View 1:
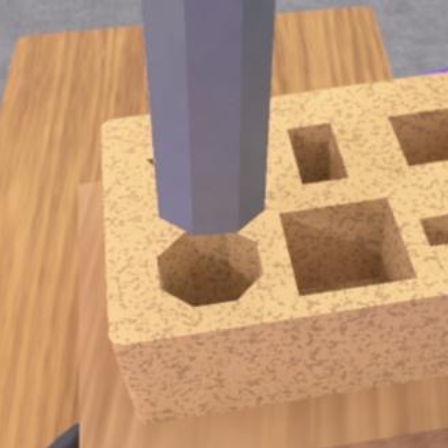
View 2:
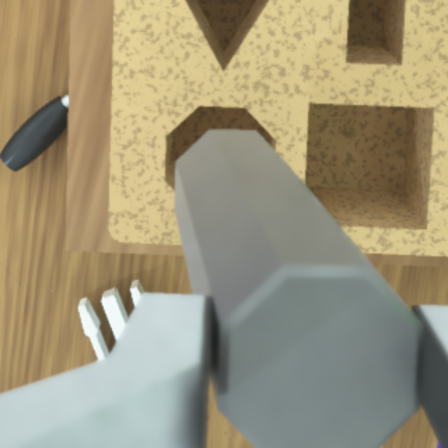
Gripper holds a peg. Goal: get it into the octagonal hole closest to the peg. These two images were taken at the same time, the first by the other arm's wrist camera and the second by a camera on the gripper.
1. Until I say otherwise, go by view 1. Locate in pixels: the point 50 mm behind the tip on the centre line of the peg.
(206, 18)

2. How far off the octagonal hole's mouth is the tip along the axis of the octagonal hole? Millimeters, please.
23 mm

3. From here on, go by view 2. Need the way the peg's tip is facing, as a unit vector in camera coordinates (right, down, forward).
[-0.08, -0.04, 1.00]

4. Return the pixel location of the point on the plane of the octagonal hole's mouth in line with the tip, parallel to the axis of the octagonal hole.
(230, 160)

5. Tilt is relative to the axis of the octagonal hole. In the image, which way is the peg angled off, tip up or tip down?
Tip down

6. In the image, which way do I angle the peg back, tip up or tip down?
Tip up

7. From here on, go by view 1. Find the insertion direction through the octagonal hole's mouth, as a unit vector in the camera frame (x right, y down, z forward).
[0.06, 0.61, 0.79]

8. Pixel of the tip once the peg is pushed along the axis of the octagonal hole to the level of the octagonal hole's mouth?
(218, 263)

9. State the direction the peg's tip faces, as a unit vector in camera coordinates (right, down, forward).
[-0.04, 0.67, 0.74]

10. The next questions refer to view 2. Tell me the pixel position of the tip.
(230, 184)

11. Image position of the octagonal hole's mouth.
(220, 160)

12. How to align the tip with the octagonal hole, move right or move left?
Left

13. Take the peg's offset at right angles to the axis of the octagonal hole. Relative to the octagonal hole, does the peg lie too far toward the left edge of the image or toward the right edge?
It lies too far toward the right edge.

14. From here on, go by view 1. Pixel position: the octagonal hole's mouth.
(209, 265)

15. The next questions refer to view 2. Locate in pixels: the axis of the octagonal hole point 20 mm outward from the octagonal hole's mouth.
(219, 181)

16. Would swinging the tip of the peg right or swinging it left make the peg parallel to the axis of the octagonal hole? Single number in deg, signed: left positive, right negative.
-6

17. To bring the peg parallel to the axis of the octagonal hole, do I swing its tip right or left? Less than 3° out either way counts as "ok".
Right

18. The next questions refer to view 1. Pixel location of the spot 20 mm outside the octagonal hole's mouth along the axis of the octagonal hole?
(201, 214)

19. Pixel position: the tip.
(209, 203)

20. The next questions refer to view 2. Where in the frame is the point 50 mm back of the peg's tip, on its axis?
(258, 240)

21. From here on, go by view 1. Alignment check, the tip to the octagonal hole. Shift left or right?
Left
